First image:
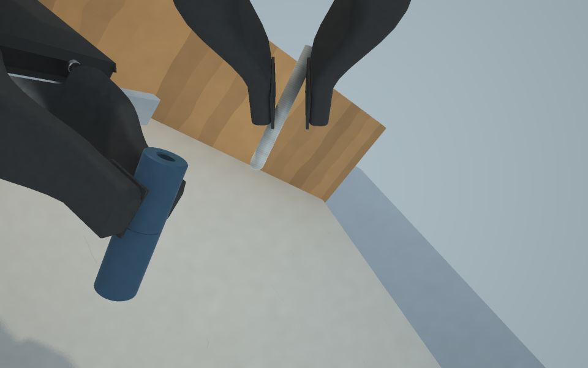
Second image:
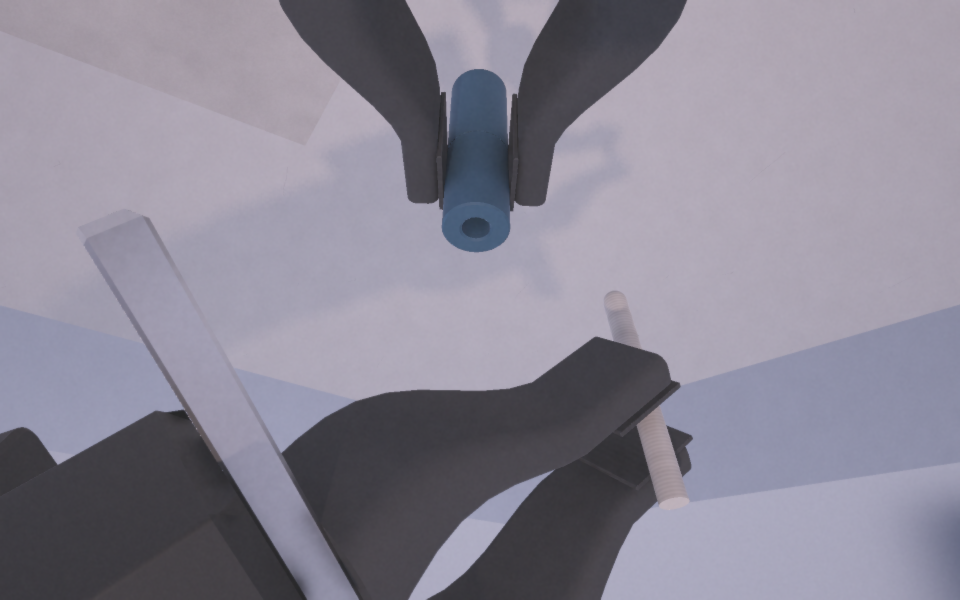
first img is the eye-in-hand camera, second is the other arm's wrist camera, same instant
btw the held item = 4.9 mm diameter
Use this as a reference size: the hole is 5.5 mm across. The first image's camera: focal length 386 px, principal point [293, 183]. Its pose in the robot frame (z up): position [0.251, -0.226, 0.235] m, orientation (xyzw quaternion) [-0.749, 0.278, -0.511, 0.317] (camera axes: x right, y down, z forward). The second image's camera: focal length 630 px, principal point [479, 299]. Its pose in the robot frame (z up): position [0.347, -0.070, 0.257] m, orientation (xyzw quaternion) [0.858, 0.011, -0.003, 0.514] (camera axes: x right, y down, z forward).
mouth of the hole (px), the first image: [166, 156]
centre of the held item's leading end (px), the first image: [254, 169]
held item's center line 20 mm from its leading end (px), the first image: [278, 117]
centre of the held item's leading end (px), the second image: [612, 293]
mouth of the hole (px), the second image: [475, 229]
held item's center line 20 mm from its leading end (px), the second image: [635, 372]
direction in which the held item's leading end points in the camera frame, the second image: [-0.08, -0.75, 0.65]
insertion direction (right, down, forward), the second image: [0.01, -0.76, 0.65]
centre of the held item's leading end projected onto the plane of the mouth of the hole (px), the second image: [611, 286]
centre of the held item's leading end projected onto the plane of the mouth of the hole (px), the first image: [251, 174]
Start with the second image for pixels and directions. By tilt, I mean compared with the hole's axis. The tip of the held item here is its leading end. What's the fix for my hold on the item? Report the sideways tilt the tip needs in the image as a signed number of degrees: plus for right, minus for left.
5°
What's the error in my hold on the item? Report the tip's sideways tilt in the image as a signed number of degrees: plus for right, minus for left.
-5°
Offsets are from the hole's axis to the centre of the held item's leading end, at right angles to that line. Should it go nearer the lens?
Yes
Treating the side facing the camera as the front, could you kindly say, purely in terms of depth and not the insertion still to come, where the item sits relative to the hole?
Behind it
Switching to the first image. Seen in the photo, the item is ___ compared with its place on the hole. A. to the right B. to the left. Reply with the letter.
A
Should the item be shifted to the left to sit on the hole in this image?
Yes
